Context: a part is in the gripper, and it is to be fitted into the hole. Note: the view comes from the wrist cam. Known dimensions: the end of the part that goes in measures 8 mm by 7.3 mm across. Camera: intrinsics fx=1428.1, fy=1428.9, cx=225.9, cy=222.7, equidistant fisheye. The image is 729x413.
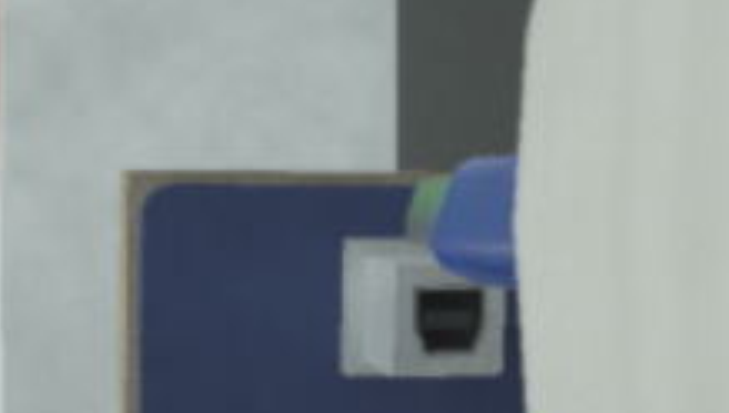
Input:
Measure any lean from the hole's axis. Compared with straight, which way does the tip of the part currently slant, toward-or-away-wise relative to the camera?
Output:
Toward the camera
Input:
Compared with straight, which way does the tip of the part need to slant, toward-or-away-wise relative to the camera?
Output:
Away from the camera
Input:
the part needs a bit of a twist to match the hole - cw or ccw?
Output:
ccw
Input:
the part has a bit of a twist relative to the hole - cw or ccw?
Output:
cw
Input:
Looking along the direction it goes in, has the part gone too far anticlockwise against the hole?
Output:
No
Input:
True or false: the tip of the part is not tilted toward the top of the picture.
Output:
True
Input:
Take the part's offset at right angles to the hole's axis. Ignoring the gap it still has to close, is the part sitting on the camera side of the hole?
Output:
Yes
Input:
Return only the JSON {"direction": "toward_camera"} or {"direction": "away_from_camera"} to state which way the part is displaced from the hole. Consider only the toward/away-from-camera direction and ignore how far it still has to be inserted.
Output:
{"direction": "toward_camera"}
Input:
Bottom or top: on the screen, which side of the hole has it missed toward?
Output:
top
